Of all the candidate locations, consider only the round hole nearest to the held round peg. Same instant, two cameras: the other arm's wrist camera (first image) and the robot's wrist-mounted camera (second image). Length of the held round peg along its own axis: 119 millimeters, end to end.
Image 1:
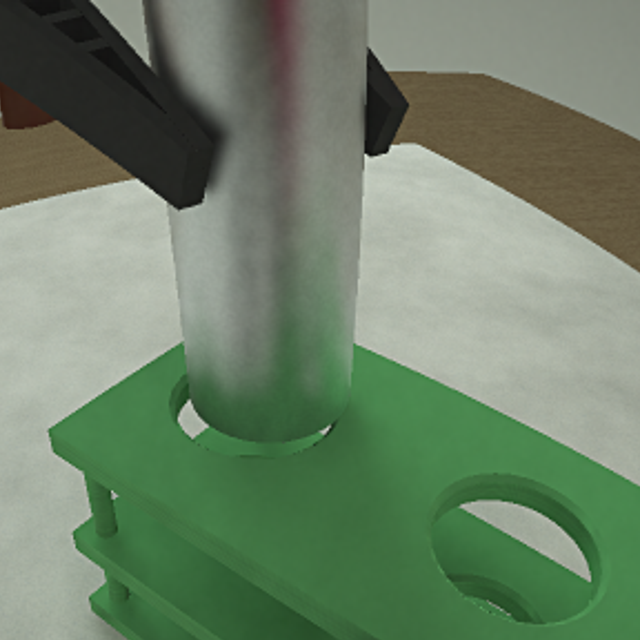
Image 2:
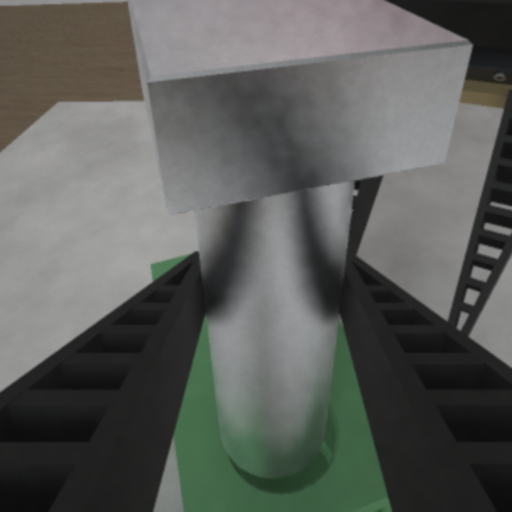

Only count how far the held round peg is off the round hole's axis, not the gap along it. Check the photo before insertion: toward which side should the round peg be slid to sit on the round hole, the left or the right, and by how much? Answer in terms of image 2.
The right, 3 mm

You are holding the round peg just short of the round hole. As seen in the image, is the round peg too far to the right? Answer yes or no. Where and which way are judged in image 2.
No

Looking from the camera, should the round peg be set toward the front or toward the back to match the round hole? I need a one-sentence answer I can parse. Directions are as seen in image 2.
It should be set toward the front.

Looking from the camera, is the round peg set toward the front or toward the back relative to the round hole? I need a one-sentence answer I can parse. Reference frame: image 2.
It is set toward the back.

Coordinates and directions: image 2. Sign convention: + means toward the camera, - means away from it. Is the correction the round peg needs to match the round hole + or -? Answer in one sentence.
The correction is +.

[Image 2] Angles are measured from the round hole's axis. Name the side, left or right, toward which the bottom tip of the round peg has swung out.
left

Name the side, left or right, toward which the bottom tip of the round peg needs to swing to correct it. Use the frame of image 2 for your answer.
right

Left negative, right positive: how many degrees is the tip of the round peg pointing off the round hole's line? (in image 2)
-4°
